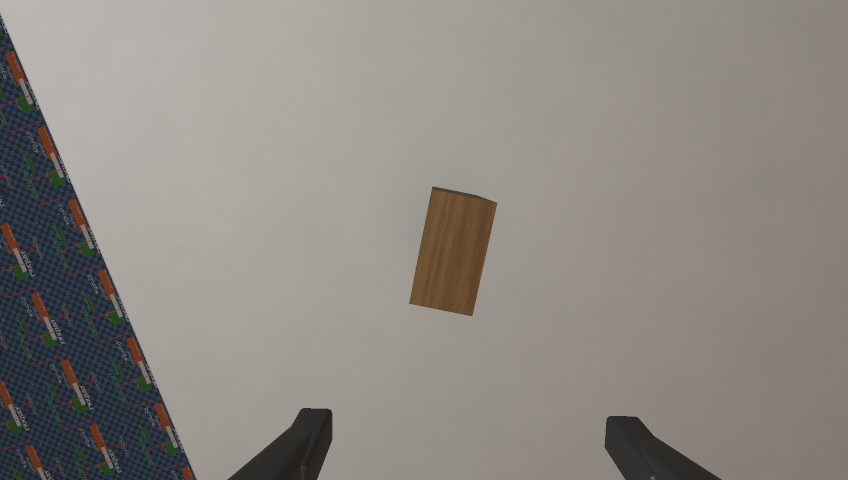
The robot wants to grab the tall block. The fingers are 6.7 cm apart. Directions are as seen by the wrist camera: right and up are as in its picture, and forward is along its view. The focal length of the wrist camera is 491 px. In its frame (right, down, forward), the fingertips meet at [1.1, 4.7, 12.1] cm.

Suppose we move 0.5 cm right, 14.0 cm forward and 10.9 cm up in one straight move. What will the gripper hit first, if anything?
Nothing

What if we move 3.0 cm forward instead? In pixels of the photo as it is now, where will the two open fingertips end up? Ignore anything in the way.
[350, 388] and [568, 394]

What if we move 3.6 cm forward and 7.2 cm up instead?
[353, 158] and [562, 161]

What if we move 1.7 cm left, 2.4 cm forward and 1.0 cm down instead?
[289, 429] and [515, 435]
